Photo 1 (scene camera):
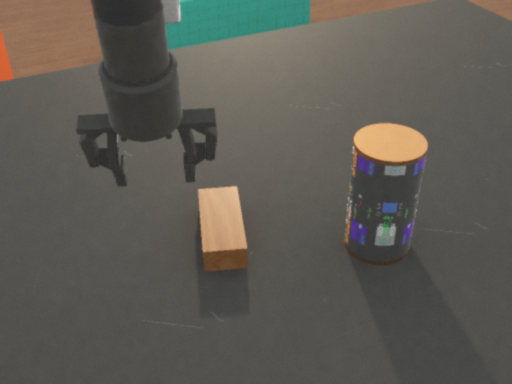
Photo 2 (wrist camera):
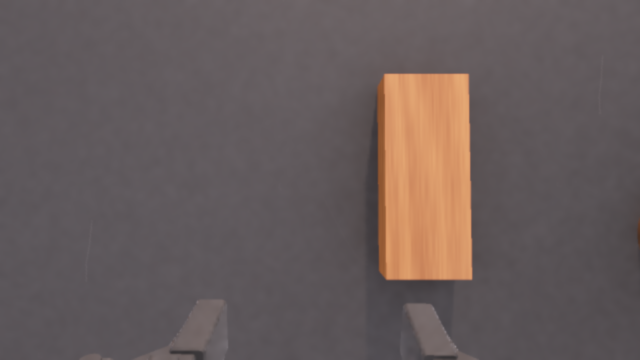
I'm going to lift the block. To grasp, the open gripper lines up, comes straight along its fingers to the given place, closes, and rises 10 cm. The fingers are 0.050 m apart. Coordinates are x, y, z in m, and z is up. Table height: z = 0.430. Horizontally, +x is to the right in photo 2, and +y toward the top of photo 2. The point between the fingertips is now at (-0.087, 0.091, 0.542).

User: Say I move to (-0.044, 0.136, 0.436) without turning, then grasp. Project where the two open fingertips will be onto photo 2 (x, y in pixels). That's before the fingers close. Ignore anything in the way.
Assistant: (348, 181) and (440, 183)

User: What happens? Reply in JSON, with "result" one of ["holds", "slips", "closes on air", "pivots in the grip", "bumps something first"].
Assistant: {"result": "bumps something first"}
